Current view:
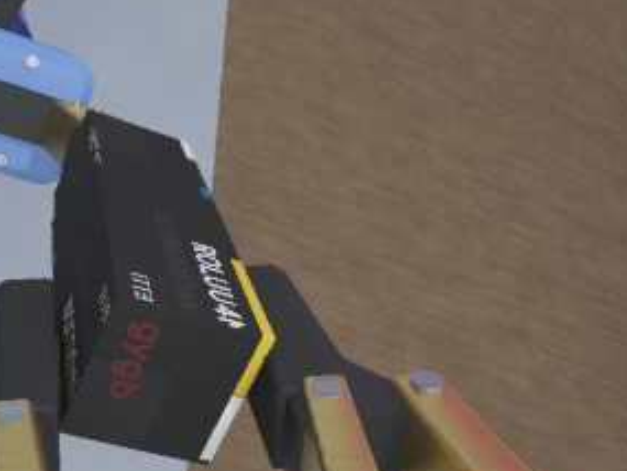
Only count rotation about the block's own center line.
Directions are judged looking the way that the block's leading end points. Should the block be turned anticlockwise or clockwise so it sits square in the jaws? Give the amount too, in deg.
anticlockwise, 21.6°
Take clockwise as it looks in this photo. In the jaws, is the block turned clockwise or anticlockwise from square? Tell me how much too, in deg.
clockwise, 21.6°
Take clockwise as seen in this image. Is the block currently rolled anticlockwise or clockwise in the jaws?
clockwise
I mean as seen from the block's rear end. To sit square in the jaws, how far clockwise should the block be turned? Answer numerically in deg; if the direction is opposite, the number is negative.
-21.6
